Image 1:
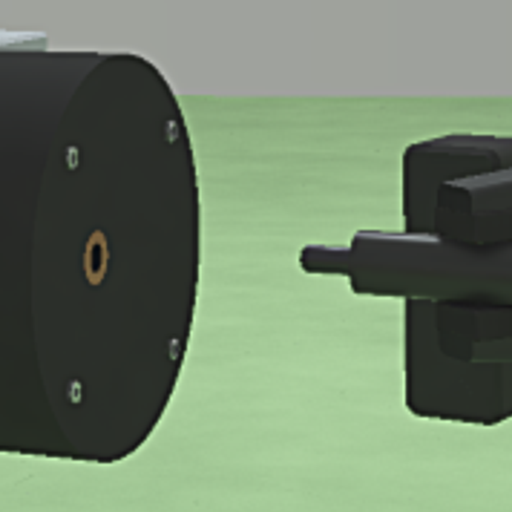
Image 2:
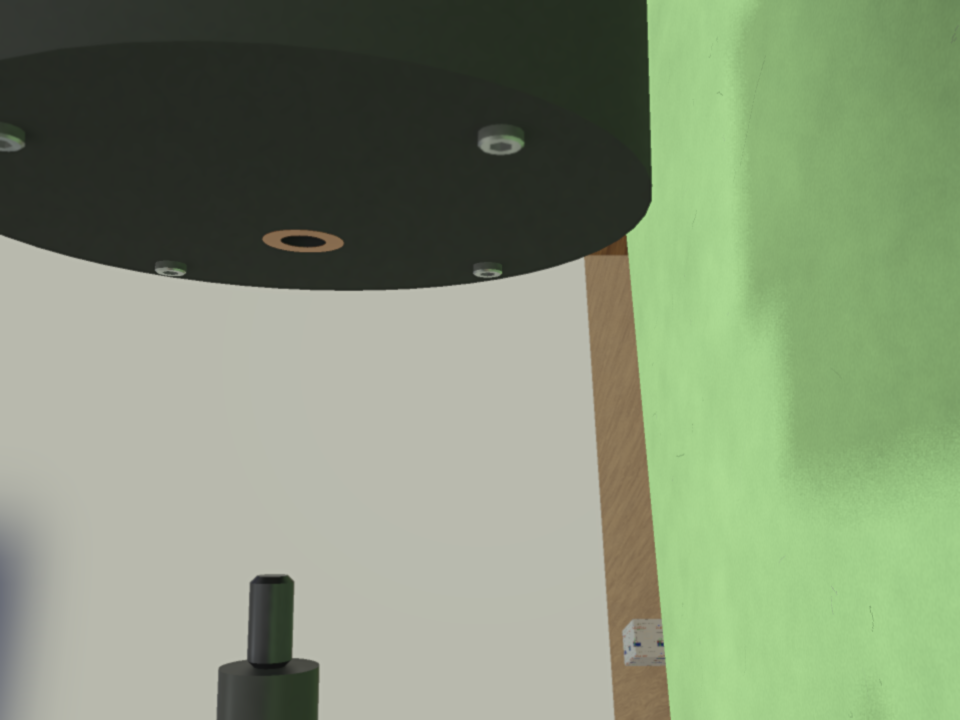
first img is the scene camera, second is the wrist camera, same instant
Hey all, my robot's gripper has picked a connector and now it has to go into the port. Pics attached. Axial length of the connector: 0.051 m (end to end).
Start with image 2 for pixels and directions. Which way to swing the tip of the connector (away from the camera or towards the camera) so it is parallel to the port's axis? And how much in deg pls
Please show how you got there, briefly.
If it were straight, the connector would be seen about 95° from end-on
It's seen about 95° from end-on
Its tail end leans 95 - 95 = 0°
Final answer: 0 degrees
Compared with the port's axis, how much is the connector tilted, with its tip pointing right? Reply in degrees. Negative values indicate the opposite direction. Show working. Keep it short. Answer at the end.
Tip at (272,575)
10 mm back along its center line: (269,657)
If it were straight, that would be at (269,657)
The difference has a component of 0.0 px left
At about 8.3 px/mm, that's 0.0 / 8.3 = 0.0 mm
Its tail end leans asin(0.0 / 10) = 0° that way
Final answer: 0
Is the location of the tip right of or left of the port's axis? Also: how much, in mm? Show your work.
Tip at (272,575), port at (303,241)
Gap along the axis ≈ 43.1 mm
Pushed straight in, it lands at (283,240)
Its miss has a component of 20.4 px left
Scale that way ≈ 7.74 px/mm
Offset = 20.4 / 7.74 = 2.6 mm
Final answer: Left, 2.6 mm
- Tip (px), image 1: (303,258)
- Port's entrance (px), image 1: (96,257)
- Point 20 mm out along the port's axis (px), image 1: (189,264)
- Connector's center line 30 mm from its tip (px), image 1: (458,268)
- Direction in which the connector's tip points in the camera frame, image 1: [-0.85, -0.02, 0.52]
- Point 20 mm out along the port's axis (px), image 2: (299,391)
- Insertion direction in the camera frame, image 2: [0.00, -0.99, 0.14]
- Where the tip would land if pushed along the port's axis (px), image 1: (96,244)
